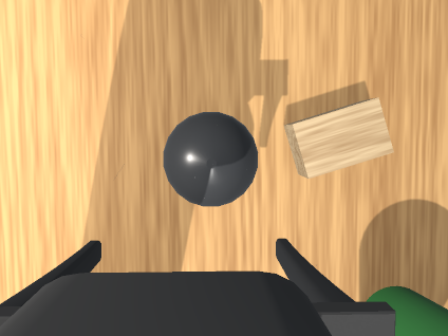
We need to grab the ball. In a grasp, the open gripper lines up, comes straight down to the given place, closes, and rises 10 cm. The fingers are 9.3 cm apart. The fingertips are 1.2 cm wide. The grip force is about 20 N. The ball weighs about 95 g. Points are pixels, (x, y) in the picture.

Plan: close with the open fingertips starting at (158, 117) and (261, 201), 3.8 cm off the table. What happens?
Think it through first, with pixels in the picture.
Way in: clear.
The fingers overlap it by 2.9 cm from their tips.
Width at the pads: 6.5 cm
Once gripped, the pads press on it about 10° from head-on.
Weight: about 95 g
Center of mass: (210, 159), 0.1 cm horizontally from the middle of where it's gripped
The pads can hold that.
Answer: It's held firmly, and lifts cleanly.
